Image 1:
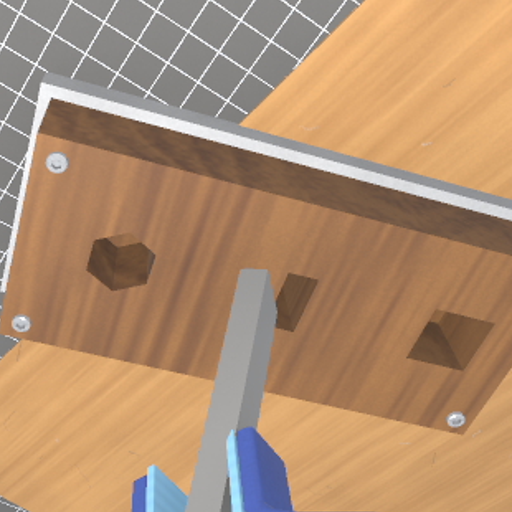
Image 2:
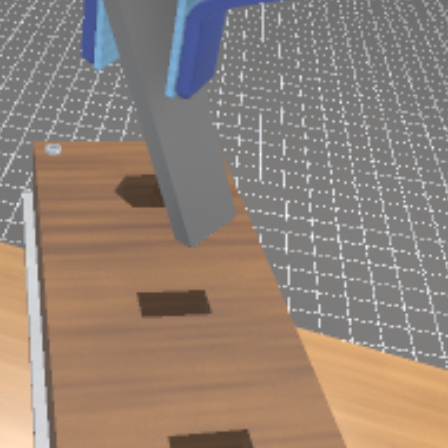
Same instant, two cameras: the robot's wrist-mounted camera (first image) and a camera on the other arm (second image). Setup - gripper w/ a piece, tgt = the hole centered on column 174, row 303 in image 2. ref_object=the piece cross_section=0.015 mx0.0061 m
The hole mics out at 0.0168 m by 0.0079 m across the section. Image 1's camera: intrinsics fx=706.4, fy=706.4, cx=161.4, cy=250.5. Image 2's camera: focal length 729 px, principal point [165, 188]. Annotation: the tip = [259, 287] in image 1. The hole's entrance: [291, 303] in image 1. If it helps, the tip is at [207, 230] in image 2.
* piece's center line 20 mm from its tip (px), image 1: [245, 361]
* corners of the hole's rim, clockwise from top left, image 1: [288, 272], [318, 279], [293, 332], [264, 325]
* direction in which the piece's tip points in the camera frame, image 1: [0.24, -0.74, 0.63]
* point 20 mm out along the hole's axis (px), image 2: [186, 239]
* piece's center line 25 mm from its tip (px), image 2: [183, 143]
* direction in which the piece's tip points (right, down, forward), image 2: [0.25, 0.82, 0.51]
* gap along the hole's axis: 11.2 mm
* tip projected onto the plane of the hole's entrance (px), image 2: [200, 264]
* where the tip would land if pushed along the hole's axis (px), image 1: [254, 261]
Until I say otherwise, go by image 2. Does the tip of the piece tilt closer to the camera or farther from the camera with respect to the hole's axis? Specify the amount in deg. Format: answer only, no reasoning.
1 deg closer
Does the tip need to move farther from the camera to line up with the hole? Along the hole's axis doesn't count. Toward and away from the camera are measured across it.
no
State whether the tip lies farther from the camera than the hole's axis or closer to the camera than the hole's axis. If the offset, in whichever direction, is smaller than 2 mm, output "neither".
farther
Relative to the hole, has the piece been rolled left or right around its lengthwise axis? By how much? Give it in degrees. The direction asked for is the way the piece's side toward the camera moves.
29 deg right
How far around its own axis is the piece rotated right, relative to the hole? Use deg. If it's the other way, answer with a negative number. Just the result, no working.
29
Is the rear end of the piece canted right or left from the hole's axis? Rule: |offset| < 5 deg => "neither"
left
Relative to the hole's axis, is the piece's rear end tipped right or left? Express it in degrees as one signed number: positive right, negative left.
-22
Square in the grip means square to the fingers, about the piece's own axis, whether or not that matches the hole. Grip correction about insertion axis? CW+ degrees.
-21°
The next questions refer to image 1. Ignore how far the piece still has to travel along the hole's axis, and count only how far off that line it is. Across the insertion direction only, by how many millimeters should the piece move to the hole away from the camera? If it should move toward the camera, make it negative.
+14.6 mm
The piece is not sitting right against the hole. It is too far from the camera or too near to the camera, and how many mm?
Too near to the camera, by 14.6 mm.
